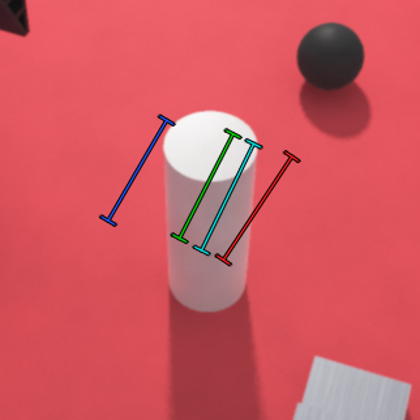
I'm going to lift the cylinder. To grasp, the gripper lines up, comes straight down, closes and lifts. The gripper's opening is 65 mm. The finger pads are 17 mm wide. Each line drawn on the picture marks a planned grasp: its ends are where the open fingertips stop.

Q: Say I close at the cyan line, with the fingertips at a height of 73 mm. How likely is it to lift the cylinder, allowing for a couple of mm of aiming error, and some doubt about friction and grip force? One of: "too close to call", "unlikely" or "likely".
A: likely
